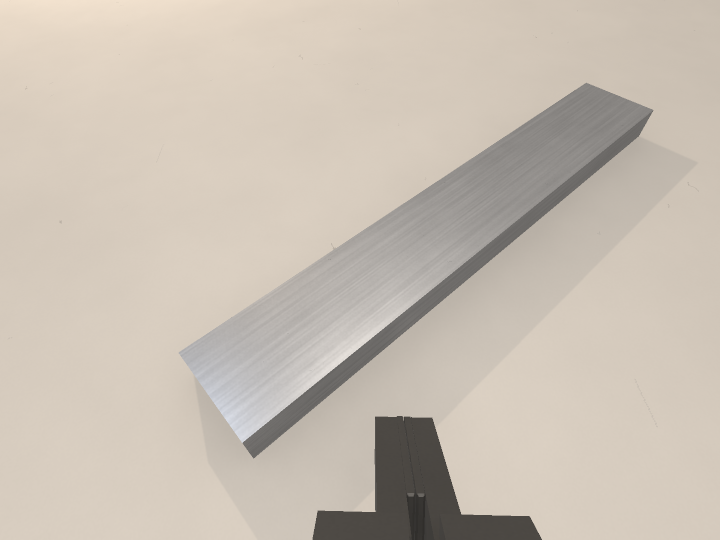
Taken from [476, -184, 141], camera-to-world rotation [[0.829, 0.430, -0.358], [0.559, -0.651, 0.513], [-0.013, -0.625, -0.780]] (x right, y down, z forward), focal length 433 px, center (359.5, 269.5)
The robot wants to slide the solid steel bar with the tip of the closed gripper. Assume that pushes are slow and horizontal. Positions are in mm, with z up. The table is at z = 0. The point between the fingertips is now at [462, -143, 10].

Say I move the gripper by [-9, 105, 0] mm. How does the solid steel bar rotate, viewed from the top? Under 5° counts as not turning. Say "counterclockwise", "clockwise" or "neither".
neither

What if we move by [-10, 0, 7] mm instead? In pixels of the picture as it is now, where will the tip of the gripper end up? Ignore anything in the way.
[376, 408]

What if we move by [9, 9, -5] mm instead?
[442, 430]

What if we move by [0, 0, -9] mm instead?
[401, 444]
